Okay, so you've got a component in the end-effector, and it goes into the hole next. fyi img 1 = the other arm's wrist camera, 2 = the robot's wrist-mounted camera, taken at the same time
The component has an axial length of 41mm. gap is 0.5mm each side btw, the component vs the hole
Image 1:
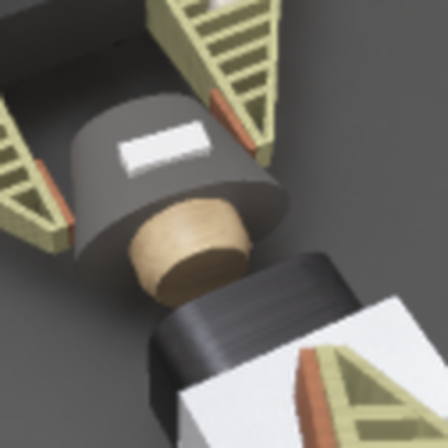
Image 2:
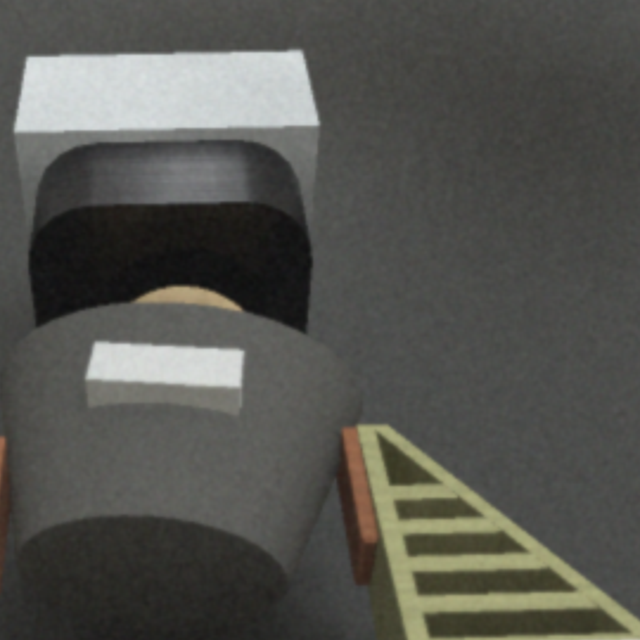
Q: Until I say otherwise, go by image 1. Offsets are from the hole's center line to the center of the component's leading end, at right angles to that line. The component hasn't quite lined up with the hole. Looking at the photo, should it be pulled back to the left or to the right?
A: It should be pulled back to the left.

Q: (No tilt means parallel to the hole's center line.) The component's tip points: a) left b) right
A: a

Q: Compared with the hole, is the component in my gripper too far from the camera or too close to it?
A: It's too close to the camera.
